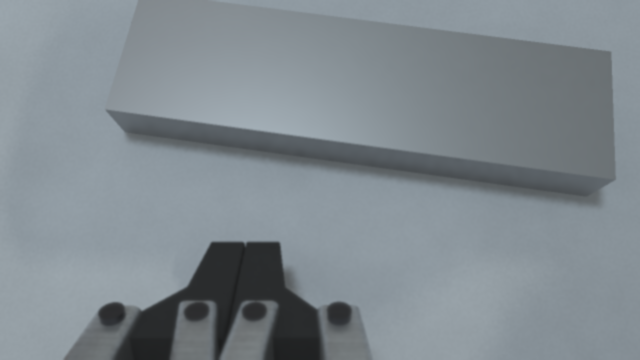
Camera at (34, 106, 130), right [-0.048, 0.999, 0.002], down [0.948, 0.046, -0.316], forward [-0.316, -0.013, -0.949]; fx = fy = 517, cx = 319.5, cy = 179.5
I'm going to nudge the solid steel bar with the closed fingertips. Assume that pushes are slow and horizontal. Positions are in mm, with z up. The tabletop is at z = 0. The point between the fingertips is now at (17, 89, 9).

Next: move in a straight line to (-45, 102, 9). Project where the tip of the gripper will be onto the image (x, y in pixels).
(315, 43)

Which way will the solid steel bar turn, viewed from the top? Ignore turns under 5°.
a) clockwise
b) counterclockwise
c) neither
a

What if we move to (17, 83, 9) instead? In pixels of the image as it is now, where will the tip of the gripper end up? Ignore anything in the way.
(222, 271)

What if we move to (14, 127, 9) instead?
(412, 265)

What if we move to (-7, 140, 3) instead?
(457, 188)

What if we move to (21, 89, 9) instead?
(248, 288)

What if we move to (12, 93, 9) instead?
(267, 250)

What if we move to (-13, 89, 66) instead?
(216, 8)

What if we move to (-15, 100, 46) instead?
(297, 67)
